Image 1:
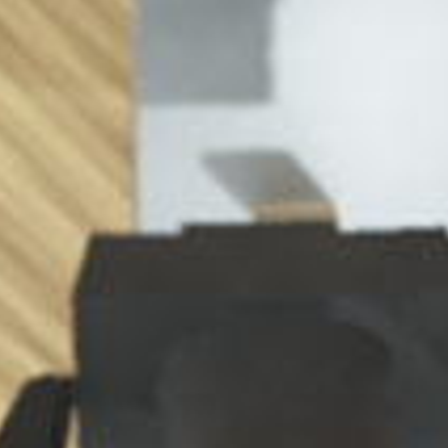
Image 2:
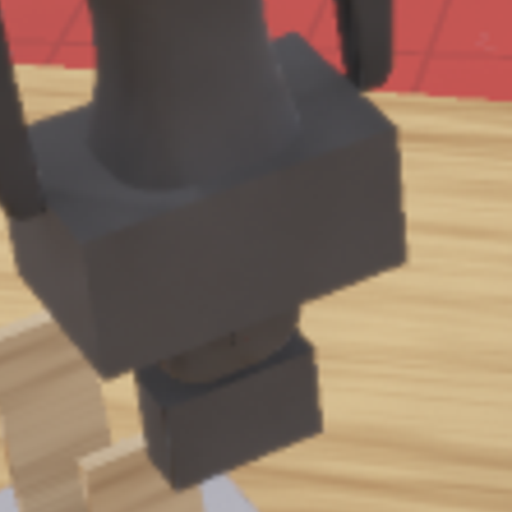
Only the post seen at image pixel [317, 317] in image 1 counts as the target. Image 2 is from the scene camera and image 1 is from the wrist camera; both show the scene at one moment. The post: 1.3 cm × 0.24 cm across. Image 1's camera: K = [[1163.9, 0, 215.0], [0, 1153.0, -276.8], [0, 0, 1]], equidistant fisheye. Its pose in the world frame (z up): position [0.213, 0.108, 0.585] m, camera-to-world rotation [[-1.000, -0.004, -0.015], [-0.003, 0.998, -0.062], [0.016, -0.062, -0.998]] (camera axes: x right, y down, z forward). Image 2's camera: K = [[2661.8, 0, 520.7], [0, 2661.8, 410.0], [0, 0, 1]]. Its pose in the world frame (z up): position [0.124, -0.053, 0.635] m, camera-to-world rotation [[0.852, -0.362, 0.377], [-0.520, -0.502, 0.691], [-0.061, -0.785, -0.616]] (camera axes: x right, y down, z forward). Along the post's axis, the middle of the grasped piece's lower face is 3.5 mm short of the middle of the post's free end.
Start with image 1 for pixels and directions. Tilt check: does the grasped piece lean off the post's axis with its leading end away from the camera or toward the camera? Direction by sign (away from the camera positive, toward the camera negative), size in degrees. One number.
3

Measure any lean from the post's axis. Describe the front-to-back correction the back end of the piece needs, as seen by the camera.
Leaning away from the camera

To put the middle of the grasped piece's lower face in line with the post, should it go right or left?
Right

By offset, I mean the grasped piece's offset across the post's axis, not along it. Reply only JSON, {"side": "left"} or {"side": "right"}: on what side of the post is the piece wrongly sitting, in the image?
{"side": "left"}

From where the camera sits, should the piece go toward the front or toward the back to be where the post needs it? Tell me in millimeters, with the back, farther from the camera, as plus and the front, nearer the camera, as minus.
+12.3 mm

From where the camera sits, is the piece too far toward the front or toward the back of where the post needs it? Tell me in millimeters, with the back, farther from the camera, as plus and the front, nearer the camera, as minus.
-12.3 mm
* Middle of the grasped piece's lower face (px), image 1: (257, 250)
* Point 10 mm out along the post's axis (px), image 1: (326, 353)
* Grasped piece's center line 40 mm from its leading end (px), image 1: (278, 400)
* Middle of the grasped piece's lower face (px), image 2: (236, 444)
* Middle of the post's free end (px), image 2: (133, 443)
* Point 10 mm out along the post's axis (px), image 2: (120, 372)
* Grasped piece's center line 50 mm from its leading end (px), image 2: (183, 56)
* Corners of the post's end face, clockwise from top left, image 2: (76, 459), (181, 417), (190, 427), (85, 470)
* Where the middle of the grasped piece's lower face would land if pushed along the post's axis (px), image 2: (240, 469)
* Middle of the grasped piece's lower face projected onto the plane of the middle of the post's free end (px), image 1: (256, 239)
